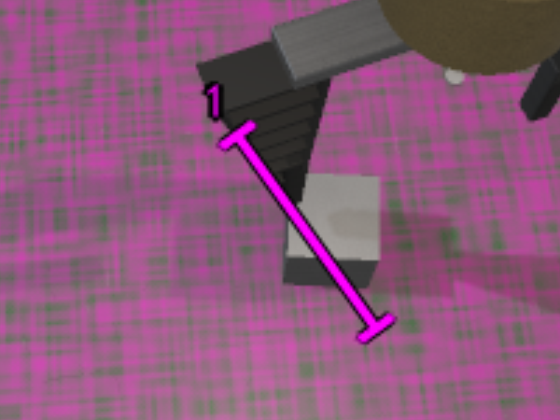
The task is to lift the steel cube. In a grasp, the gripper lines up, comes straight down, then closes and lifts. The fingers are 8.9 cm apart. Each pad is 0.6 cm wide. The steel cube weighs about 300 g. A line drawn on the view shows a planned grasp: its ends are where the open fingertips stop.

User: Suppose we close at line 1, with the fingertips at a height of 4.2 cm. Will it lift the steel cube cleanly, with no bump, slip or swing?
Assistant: No.
